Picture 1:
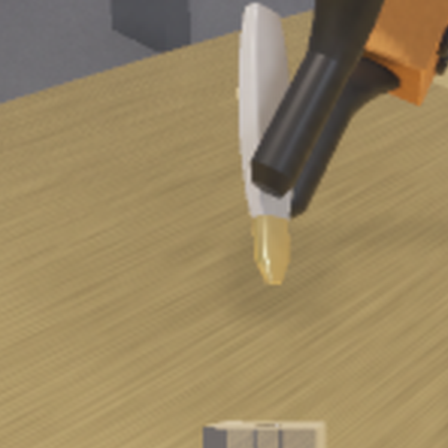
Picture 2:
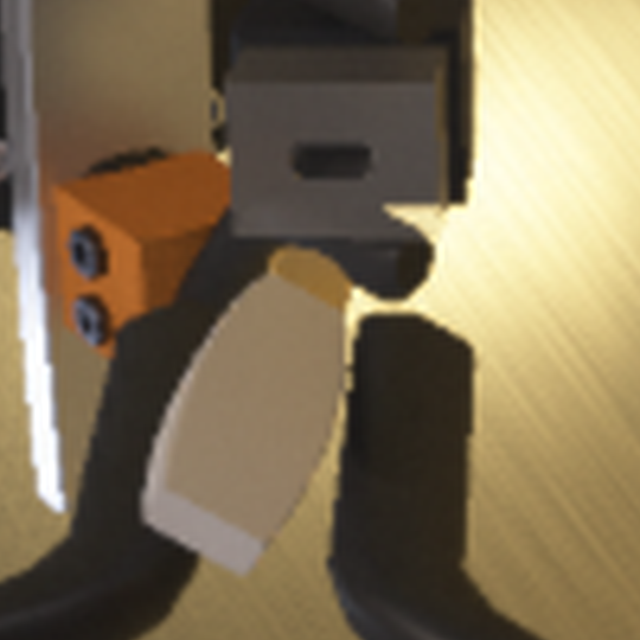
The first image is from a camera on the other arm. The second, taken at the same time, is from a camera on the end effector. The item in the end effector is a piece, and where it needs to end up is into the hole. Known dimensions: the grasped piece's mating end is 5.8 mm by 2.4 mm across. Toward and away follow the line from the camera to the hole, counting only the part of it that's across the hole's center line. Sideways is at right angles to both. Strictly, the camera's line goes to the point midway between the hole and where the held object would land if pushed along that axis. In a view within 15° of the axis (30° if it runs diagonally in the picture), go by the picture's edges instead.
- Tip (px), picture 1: (273, 283)
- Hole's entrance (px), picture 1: (267, 425)
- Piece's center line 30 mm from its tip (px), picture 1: (264, 72)
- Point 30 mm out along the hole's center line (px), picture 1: (267, 197)
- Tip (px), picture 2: (319, 261)
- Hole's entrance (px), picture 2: (332, 161)
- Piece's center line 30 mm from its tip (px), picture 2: (239, 447)
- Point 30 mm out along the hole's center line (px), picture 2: (269, 320)
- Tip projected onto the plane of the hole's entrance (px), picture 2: (352, 169)
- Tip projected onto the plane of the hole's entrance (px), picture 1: (274, 424)

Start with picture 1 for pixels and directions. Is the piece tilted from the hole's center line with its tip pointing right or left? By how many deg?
Right, 3.4°

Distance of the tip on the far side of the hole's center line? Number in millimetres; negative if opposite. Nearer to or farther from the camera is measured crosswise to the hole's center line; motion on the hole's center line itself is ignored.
1.5

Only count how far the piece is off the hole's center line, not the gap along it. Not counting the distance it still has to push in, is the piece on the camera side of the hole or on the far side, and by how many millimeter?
On the far side, 1.5 mm.

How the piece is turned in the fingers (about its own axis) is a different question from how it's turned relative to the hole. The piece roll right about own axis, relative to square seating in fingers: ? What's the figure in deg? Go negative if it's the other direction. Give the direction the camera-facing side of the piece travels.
-30.4

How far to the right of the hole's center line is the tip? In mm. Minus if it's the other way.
0.9

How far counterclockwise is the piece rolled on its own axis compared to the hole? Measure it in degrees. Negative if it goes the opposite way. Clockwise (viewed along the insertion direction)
-31.6
